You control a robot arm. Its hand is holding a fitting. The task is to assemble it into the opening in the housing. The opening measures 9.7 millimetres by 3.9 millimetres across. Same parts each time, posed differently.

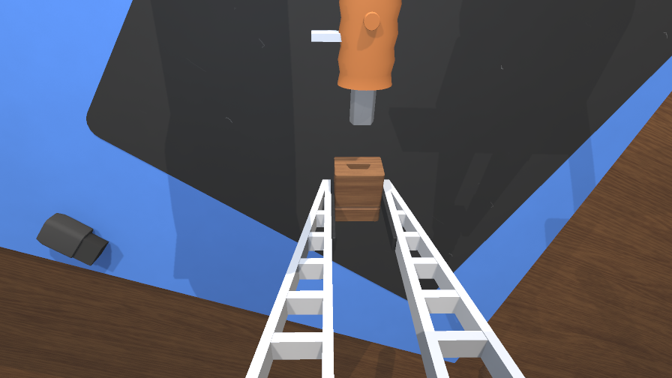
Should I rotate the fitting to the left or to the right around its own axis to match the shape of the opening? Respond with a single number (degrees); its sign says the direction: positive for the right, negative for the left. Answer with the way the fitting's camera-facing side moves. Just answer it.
0
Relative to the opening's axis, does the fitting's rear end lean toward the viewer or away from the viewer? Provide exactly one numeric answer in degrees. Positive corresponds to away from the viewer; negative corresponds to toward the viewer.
0
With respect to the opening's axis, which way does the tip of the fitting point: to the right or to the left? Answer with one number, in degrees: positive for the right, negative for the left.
0
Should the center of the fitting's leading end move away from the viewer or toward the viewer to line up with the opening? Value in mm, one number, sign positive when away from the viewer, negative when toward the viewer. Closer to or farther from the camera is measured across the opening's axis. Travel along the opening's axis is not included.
0.0
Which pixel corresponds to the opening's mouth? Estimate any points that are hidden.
[358, 165]
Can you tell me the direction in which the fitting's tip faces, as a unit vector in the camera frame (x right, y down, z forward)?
[-0.02, 0.79, 0.62]
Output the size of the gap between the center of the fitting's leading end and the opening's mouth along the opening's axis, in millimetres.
19.1

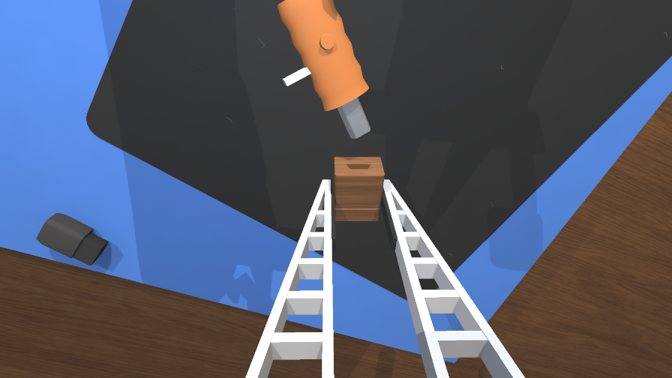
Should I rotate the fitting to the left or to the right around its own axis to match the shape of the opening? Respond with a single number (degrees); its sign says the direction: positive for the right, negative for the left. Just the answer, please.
-19
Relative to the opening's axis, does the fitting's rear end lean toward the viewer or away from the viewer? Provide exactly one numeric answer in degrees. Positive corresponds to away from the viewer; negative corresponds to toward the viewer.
7
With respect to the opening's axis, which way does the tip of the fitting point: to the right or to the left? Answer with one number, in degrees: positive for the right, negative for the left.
26
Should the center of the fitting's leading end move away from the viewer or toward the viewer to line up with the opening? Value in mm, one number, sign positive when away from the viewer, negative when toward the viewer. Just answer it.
-3.3
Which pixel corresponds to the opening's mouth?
[358, 165]
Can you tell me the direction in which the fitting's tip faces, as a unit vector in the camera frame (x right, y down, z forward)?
[0.41, 0.80, 0.44]
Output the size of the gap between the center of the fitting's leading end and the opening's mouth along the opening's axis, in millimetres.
12.8

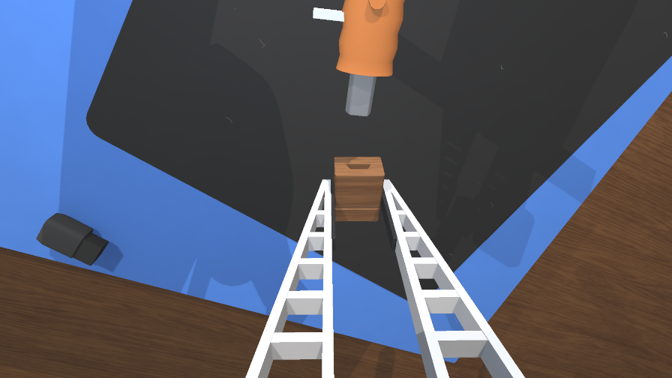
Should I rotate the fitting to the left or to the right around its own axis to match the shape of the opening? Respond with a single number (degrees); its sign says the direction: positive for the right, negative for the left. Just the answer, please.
2
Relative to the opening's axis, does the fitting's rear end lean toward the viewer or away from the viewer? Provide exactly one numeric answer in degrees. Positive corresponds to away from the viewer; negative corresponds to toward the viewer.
5
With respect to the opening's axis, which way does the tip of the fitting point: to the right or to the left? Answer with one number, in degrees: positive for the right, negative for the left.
-5
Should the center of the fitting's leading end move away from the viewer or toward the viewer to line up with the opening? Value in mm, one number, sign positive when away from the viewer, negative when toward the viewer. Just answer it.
3.3
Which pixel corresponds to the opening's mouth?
[358, 165]
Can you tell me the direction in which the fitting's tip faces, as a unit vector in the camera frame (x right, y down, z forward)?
[-0.10, 0.83, 0.55]
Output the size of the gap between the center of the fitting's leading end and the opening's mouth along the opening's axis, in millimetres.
24.3

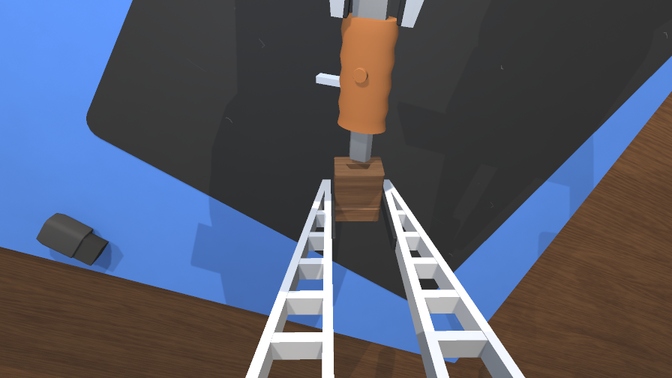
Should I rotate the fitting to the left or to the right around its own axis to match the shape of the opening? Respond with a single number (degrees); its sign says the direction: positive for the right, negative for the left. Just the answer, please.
24
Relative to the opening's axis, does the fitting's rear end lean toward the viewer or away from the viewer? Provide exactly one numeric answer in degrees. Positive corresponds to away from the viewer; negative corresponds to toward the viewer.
0
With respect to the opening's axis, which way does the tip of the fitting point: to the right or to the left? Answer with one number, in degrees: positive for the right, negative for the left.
-1
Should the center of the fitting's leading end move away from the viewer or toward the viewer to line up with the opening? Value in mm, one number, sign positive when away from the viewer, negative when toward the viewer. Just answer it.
-1.4
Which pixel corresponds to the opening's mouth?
[358, 165]
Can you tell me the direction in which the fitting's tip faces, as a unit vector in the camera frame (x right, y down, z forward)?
[-0.03, 0.79, 0.62]
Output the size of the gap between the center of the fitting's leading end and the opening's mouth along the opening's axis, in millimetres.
2.5
